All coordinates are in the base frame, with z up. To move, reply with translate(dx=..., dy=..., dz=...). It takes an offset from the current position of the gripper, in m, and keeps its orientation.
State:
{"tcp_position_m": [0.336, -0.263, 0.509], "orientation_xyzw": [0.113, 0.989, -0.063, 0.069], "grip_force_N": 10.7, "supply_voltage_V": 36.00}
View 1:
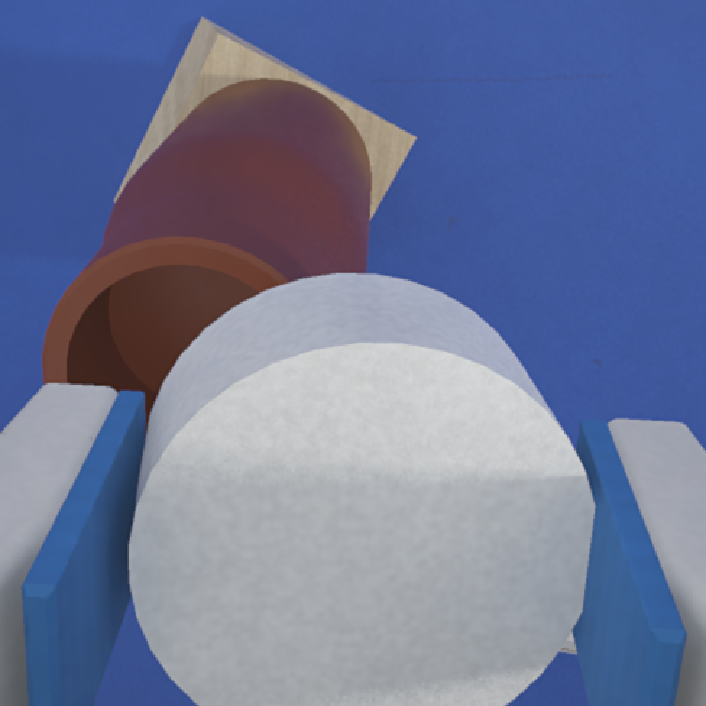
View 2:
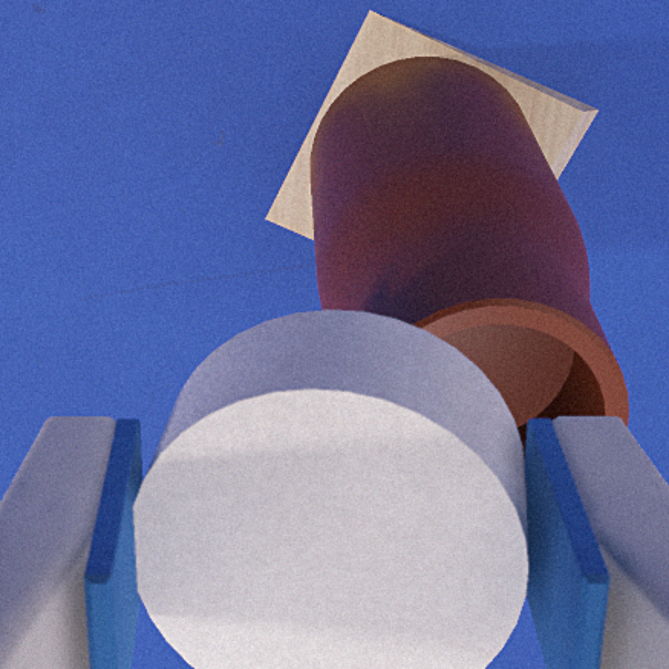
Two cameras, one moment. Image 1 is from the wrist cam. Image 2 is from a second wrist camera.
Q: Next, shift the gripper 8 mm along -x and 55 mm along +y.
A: translate(dx=-0.008, dy=0.055, dz=0.000)
